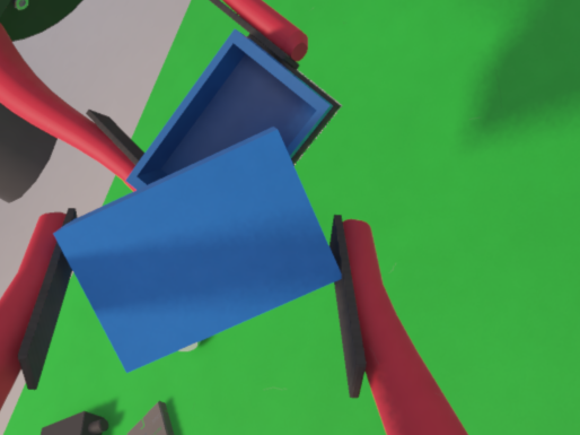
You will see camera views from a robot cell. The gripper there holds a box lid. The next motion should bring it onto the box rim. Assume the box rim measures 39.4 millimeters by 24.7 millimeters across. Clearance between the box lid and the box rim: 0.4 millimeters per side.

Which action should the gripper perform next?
Tilt the box lid's tail end 10.0° left, pivoting on its leading end. Twist it 27.5° counterclockwise, as seen from its tail end. Move the box lid 3 mm right and 19 mm up in the image. Then push it straight on.

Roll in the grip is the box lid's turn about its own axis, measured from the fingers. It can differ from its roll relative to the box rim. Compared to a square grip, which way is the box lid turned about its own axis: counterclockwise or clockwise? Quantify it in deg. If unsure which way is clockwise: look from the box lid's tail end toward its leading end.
Counterclockwise, 26.0°
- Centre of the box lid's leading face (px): (202, 240)
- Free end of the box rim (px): (223, 144)
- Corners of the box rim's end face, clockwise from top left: (234, 28), (330, 105), (213, 252), (124, 180)
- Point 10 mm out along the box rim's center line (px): (213, 147)
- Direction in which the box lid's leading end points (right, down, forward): [0.00, -0.21, 0.98]

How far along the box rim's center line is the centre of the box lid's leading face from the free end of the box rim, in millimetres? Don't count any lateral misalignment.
Can't tell exactly when looking along the axis: probably 0 to 12 mm. A look from the side would help.
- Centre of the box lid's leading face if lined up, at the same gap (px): (214, 146)
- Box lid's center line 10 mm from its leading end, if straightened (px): (191, 250)
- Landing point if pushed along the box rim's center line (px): (212, 232)
